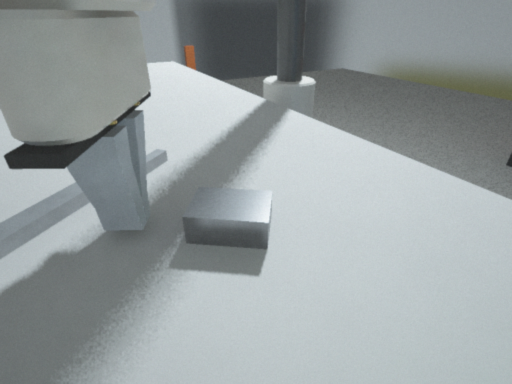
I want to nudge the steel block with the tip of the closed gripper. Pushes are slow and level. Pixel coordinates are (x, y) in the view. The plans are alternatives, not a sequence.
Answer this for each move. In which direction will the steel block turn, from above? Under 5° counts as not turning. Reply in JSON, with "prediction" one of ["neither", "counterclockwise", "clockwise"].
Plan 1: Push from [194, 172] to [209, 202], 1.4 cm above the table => {"prediction": "counterclockwise"}
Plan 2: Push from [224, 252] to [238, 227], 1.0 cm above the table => {"prediction": "counterclockwise"}
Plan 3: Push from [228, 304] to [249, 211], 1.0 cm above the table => {"prediction": "counterclockwise"}
